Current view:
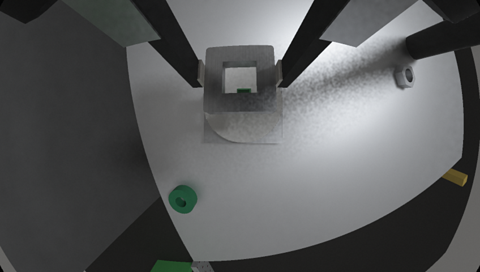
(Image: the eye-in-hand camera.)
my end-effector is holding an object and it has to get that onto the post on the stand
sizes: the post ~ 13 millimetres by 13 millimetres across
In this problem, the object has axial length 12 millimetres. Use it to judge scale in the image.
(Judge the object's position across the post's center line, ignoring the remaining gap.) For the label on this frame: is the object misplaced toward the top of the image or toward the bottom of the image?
Top
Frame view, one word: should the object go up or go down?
down
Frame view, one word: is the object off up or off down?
up
